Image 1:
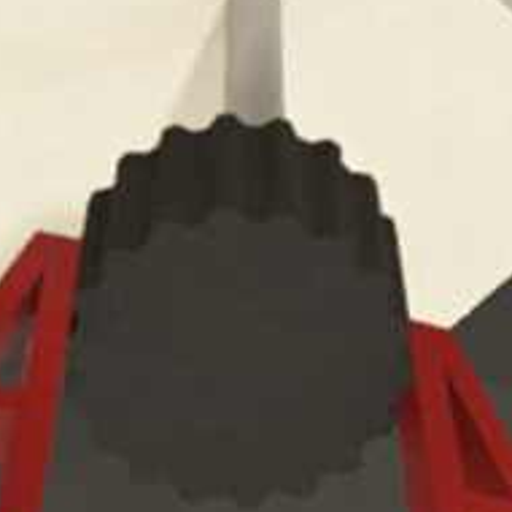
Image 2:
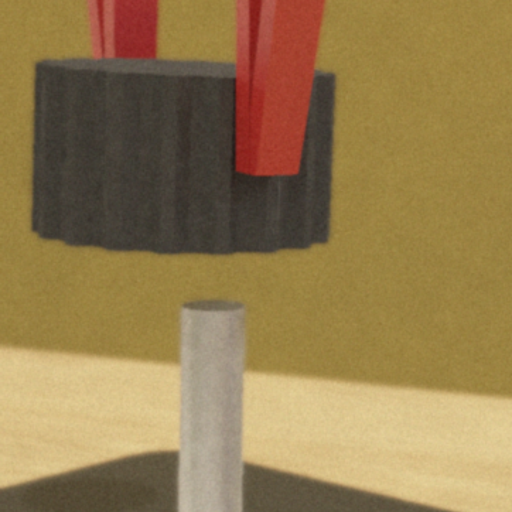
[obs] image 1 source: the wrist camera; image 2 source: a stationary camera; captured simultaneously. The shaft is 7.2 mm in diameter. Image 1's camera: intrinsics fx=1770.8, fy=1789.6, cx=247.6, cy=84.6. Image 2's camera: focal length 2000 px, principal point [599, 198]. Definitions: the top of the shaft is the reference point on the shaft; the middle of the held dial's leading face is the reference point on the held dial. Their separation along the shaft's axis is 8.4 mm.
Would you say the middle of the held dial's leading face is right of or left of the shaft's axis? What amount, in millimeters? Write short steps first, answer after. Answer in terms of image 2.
Leading end at [182, 233], shaft at [213, 305]
Gap along the axis ≈ 8.4 mm
Pushed straight on, it lands at [181, 306]
Its miss has a component of 31.4 px left
Scale that way ≈ 8.84 px/mm
Offset = 31.4 / 8.84 = 3.6 mm
Answer: 3.6 mm left
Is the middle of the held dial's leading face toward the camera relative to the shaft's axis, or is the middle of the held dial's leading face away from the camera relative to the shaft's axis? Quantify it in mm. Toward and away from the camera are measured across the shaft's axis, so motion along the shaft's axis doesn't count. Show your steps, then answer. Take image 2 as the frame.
Image 2: leading end at [182, 233], shaft at [213, 305]
Image 1: leading end at [237, 258], shaft at [254, 190]
Let g be the gap along the axis, d the offset away from image 2's camera, and s the offset to the right in image 2
s ≈ -3.6 mm
In image 2 it looks 8.2 mm out along the axis: 0.98 g + 0.18 d = 8.2
In image 1 it looks -1.8 mm across the axis (right is positive): -0.76 d + 0.65 s = -1.8
Solving: g = 8.5 mm, d = -0.7 mm
Answer: 0.7 mm toward
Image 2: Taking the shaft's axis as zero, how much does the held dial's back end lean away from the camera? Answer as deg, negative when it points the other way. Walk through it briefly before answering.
If it were straight, the held dial would be seen about 81° from end-on
It's seen about 82° from end-on
Its back end leans 82 - 81 = 1° away from the camera, so its leading end points toward the camera
Answer: 1
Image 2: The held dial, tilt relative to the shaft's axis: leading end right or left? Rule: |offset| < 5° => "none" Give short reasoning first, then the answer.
Leading end at [182, 233]
10 mm back along its center line: [185, 146]
If it were straight, that would be at [184, 147]
The difference has a component of 1.4 px right
At about 8.96 px/mm, that's 1.4 / 8.96 = 0.2 mm
Its back end leans asin(0.2 / 10) = 1° that way, so its leading end points left
Answer: none
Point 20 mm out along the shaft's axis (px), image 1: [255, 295]
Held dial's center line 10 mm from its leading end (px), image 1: [237, 311]
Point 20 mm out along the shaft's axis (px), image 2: [216, 133]
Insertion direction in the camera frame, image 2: [-0.04, 0.99, 0.13]
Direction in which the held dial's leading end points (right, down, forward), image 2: [-0.05, 0.99, 0.11]
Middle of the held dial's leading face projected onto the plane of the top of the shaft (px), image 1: [238, 216]
